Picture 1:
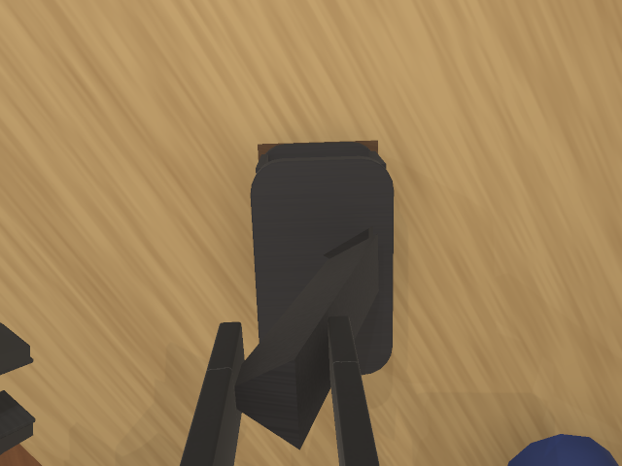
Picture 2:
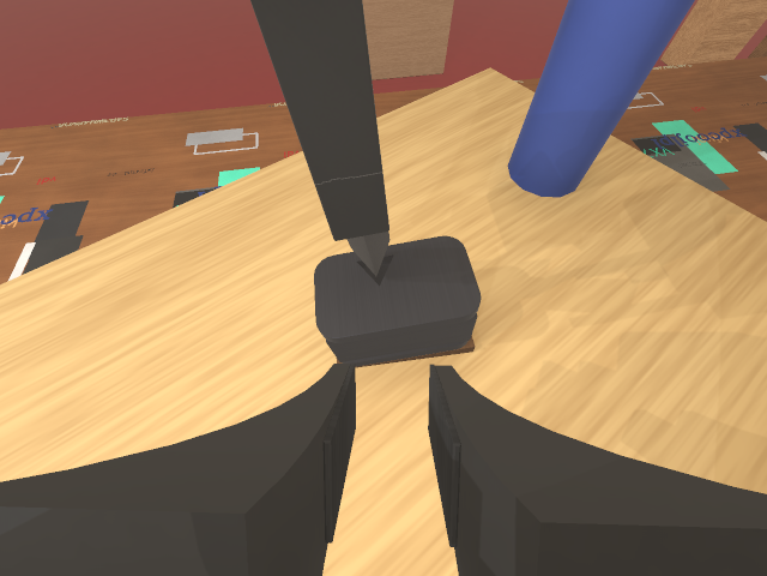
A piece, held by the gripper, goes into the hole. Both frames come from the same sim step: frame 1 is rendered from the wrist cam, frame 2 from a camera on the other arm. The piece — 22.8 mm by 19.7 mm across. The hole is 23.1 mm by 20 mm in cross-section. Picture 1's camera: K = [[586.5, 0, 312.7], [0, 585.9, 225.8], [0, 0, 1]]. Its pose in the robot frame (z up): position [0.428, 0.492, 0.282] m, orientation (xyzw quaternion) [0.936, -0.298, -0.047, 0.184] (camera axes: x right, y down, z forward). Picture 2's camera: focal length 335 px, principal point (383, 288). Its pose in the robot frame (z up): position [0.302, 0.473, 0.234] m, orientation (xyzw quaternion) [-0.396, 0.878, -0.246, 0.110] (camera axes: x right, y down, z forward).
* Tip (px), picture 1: (361, 261)
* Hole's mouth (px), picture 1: (356, 254)
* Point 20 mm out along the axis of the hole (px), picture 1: (361, 271)
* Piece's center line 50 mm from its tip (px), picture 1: (326, 314)
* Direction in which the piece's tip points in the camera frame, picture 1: [0.28, -0.26, 0.92]
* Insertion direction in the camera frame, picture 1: [-0.02, -0.27, 0.96]
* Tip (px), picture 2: (372, 254)
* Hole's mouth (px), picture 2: (376, 267)
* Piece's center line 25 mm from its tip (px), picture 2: (367, 238)
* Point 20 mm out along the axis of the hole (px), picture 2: (372, 246)
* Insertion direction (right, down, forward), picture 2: [0.11, 0.50, 0.86]
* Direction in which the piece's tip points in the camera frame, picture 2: [0.06, 0.22, 0.97]
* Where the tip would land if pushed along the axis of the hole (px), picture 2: (375, 266)
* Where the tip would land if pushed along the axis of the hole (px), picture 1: (358, 252)
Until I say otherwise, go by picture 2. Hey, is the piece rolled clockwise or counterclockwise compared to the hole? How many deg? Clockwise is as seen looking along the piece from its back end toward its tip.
Counterclockwise, 1 degree
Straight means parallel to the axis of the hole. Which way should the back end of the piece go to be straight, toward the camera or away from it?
Away from the camera, by 18°.
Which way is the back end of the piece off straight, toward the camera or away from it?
Toward the camera, by 18°.
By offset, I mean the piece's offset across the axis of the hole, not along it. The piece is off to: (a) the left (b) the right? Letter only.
a
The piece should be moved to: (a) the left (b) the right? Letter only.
b
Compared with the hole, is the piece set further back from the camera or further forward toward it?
Further back
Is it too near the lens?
No
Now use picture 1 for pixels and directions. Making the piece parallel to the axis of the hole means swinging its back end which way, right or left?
Right
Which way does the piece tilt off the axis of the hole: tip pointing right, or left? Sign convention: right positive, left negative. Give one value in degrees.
17
